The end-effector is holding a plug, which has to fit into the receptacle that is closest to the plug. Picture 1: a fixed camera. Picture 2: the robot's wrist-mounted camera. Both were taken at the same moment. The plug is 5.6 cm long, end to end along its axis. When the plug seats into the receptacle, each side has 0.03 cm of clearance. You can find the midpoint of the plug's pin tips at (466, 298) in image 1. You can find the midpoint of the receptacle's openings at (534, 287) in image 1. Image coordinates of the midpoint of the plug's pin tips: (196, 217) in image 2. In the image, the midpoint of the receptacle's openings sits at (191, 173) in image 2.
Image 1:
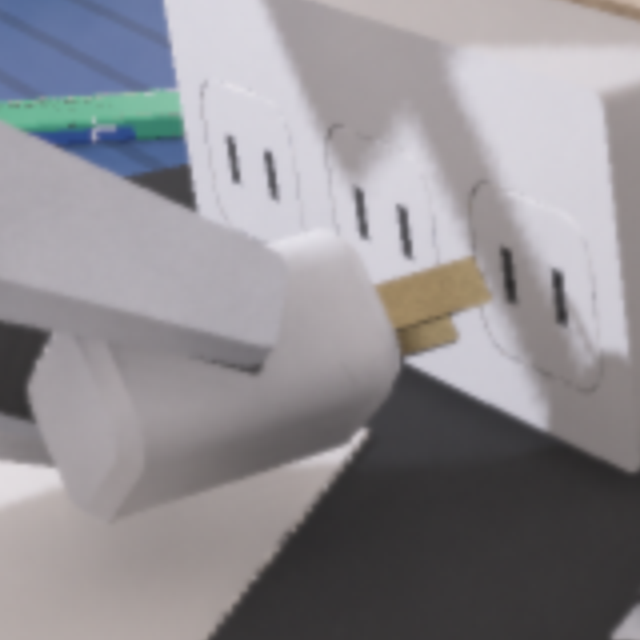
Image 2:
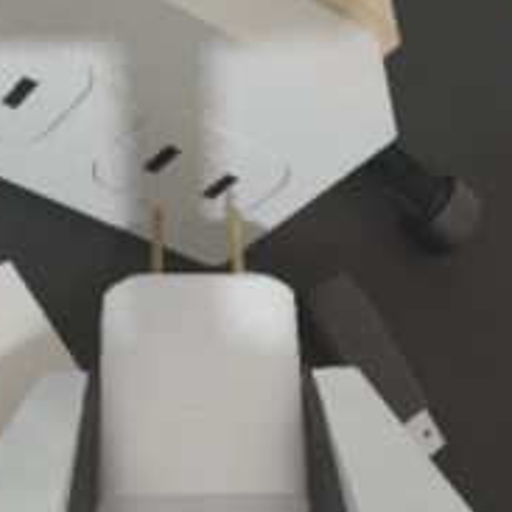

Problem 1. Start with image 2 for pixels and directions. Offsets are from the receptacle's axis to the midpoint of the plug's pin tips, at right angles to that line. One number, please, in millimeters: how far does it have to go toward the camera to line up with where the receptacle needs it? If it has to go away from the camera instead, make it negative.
-1 mm

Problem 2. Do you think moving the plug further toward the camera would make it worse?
Yes

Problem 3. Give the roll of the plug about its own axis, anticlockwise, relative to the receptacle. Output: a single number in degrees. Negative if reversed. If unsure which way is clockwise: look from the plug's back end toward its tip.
37.4

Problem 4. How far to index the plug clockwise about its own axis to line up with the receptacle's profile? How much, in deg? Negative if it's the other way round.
37.4
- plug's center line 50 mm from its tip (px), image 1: (113, 406)
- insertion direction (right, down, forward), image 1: [0.86, -0.31, 0.40]
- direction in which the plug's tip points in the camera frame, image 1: [0.86, -0.31, 0.40]
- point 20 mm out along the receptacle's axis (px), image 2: (193, 270)
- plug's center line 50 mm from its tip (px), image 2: (202, 501)
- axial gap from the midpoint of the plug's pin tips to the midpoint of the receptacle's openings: 10 mm
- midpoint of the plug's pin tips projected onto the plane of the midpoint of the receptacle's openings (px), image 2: (195, 170)
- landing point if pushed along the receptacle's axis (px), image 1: (532, 278)
